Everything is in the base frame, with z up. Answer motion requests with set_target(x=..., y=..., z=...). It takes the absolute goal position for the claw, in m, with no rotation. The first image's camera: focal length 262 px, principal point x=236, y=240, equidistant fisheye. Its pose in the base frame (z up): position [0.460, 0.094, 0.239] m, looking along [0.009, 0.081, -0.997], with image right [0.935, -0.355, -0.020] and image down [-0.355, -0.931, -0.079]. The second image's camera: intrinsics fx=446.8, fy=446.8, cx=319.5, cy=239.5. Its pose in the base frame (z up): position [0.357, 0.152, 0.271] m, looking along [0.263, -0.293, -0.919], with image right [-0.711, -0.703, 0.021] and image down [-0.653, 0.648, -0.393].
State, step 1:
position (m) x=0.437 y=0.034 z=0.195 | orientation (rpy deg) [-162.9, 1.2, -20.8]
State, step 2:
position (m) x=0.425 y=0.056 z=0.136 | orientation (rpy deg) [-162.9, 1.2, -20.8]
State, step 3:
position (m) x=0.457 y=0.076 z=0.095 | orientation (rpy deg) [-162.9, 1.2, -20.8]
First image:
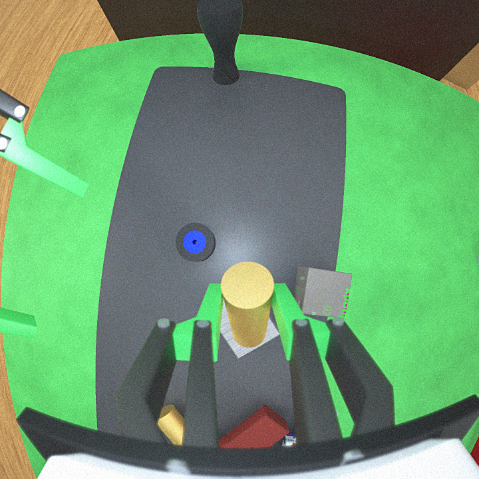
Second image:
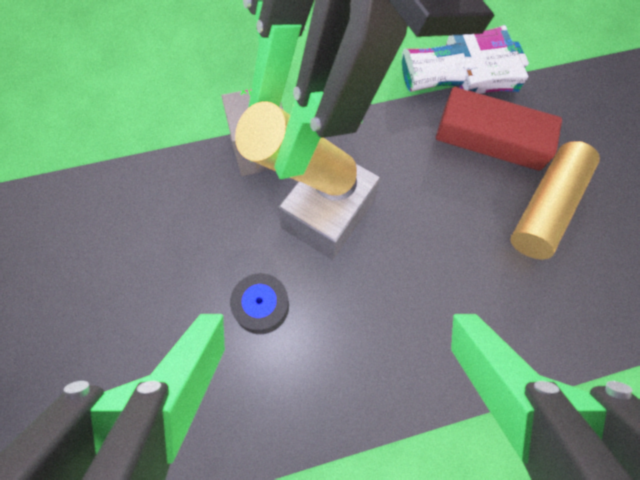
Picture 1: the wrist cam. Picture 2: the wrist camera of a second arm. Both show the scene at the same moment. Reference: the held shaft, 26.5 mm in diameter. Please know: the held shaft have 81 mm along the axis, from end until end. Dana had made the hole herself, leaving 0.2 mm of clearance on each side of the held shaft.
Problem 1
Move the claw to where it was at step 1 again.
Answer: set_target(x=0.437, y=0.034, z=0.195)
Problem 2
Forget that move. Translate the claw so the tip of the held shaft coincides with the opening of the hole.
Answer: set_target(x=0.457, y=0.076, z=0.086)
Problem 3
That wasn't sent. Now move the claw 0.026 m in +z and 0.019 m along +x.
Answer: set_target(x=0.476, y=0.076, z=0.121)
